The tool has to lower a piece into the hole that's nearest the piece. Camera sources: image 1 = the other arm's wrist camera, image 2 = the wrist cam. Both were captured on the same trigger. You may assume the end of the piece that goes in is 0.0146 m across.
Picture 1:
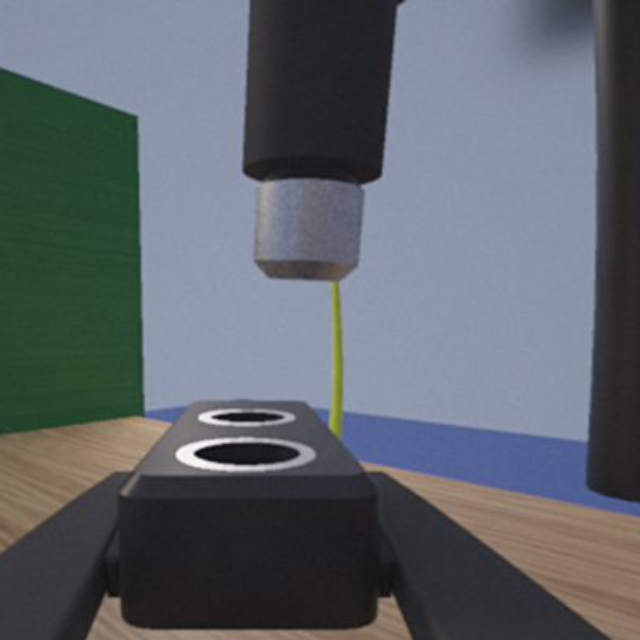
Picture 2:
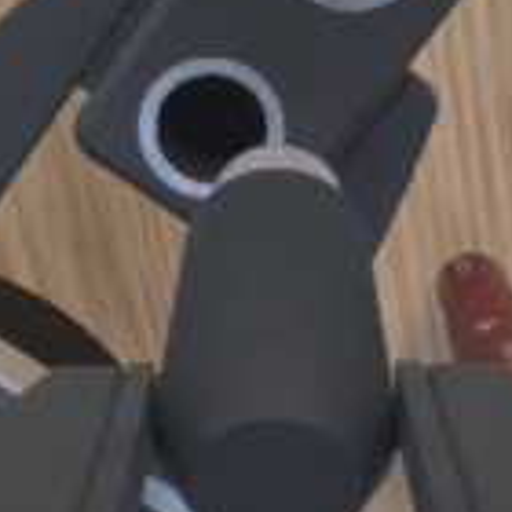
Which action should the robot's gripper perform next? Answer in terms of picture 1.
Swing the piece's back end 3 degrees left and 4 degrees away from the camera, pivoting on its leading end. Move the piece 7.9 mm left and 3.7 mm toward the camera. Then push it straight in.
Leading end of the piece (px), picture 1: (304, 279)
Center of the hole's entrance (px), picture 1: (246, 452)
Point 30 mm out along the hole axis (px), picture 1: (246, 230)
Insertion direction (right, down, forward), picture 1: [0.00, 1.00, 0.10]
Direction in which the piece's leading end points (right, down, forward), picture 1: [-0.05, 0.98, 0.18]
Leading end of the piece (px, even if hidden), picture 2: (276, 199)
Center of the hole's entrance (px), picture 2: (211, 129)
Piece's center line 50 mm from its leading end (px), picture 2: (274, 472)
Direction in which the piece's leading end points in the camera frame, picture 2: [0.02, -0.38, 0.93]
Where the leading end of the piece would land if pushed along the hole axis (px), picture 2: (276, 144)
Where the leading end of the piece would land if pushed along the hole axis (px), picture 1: (302, 447)
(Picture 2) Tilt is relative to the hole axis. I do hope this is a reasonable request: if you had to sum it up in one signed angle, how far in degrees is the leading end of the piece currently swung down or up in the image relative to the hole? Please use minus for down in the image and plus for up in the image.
+5°
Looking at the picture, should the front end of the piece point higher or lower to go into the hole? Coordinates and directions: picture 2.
lower
